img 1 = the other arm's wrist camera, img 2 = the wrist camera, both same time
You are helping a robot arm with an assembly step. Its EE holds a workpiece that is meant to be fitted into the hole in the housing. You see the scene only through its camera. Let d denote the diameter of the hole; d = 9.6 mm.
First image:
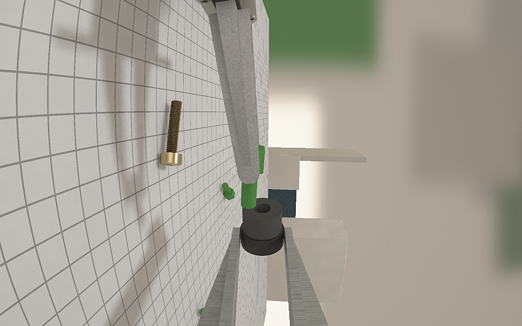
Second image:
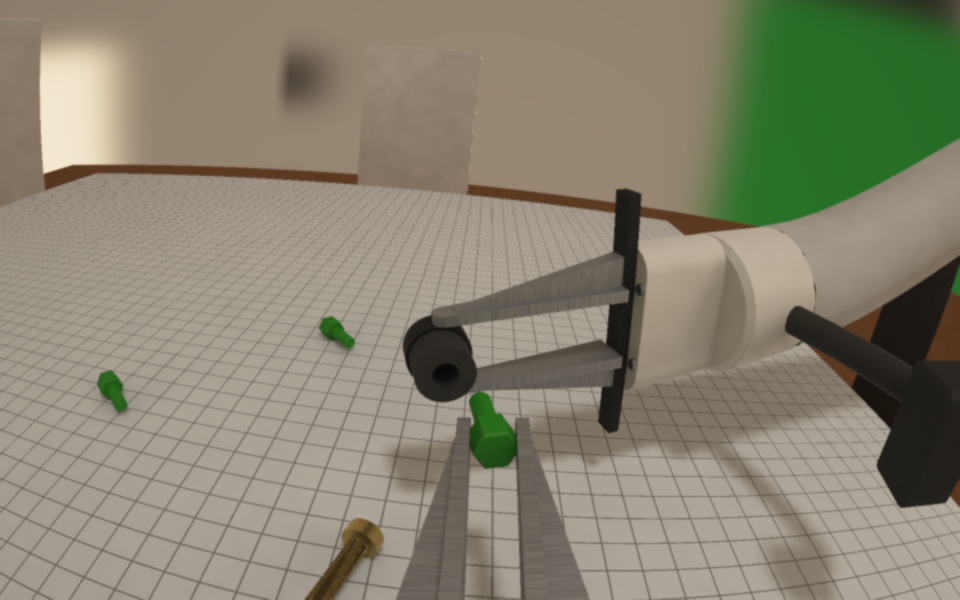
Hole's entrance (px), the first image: (262, 208)
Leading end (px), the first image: (248, 205)
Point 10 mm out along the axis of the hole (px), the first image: (262, 192)
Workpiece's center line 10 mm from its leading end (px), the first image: (249, 187)
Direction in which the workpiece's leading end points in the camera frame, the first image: [-0.07, 0.94, 0.34]
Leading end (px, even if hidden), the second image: (479, 400)
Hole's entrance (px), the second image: (445, 375)
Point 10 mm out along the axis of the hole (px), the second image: (451, 390)
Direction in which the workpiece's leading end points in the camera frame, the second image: [-0.16, -0.32, 0.93]
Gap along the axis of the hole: 7.9 mm
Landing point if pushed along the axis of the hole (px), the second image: (474, 388)
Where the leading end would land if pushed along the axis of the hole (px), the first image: (248, 218)
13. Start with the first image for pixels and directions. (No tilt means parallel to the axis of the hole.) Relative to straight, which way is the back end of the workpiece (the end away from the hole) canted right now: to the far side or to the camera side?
Far side
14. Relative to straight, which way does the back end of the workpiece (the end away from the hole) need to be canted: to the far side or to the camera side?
Camera side
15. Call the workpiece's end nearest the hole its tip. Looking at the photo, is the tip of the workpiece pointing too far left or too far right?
It's pointing too far left.
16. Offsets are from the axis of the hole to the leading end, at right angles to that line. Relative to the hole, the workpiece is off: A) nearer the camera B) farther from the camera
A
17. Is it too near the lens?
Yes
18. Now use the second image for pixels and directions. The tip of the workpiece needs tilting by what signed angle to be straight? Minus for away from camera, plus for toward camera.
+5°
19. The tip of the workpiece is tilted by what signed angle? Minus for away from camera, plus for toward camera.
-5°
